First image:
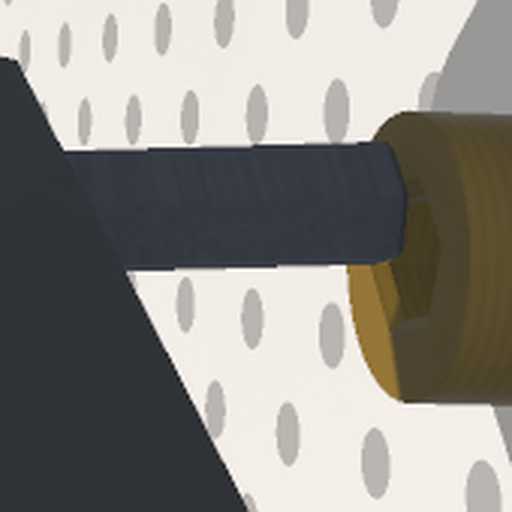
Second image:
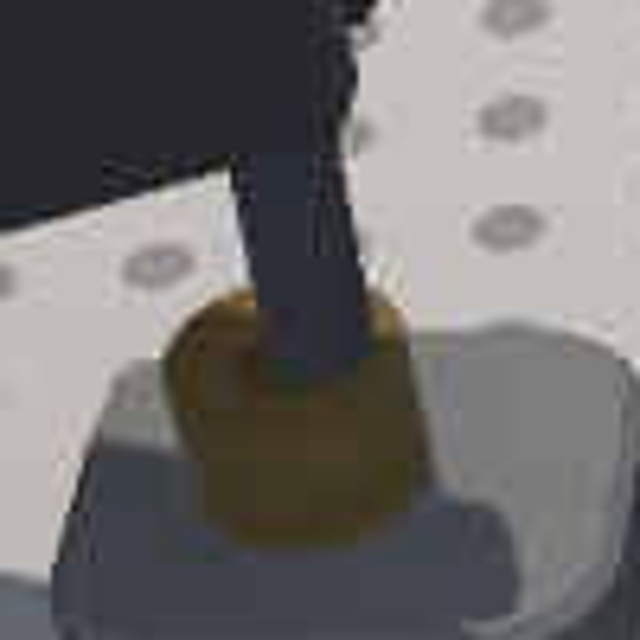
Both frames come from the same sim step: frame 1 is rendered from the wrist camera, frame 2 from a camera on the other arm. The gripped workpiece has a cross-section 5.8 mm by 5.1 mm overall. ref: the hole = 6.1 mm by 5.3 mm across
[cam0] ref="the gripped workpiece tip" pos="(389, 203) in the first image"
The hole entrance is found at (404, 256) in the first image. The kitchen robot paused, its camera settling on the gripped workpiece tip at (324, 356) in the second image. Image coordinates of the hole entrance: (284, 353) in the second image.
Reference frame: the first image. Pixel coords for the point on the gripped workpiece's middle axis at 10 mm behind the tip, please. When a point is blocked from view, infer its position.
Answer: (161, 209)
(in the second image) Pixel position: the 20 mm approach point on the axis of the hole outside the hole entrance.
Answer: (205, 42)
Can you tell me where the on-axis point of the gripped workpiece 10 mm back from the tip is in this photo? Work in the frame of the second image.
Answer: (290, 192)
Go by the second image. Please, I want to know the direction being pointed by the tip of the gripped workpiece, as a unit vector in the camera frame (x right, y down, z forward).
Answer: [0.10, 0.80, 0.60]
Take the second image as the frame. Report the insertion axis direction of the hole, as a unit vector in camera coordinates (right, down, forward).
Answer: [0.10, 0.73, 0.67]
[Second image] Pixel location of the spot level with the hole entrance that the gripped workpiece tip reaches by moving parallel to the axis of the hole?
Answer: (325, 362)
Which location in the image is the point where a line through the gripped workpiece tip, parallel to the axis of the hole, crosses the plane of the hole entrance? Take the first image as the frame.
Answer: (397, 203)
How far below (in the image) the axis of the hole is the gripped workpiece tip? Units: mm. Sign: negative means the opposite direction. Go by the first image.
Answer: -2.3
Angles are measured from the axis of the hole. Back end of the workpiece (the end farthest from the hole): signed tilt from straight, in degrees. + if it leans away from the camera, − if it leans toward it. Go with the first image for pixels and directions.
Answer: 4°
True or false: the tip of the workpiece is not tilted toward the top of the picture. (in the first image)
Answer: False
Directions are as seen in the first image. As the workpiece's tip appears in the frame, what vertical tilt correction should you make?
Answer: Tip tilted down
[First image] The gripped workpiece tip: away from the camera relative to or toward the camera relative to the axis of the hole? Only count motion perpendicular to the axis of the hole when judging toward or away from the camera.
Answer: Away
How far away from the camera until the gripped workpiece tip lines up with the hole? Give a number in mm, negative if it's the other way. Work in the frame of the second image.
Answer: 1.4
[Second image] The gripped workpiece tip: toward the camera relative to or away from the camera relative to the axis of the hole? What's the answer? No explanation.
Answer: Toward
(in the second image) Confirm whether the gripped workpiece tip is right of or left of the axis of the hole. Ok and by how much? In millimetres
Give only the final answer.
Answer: Right, 1.9 mm
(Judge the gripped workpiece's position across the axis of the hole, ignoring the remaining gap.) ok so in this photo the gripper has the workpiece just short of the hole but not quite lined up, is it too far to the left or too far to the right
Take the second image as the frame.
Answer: too far to the right
